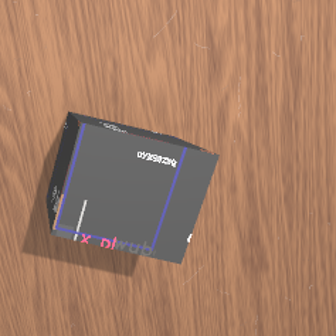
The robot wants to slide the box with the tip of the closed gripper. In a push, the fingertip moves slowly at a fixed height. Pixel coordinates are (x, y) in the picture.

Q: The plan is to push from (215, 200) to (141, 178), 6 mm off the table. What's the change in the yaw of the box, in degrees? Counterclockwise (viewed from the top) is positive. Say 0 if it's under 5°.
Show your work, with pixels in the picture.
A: In the picture, it goes mostly left.
The center of mass is at (119, 180). Projected to the push's height, it's at (110, 170).
The push's line passes through the center of mass.
Pushing left, through the center of mass, slides it with almost no turn.
Answer: 0
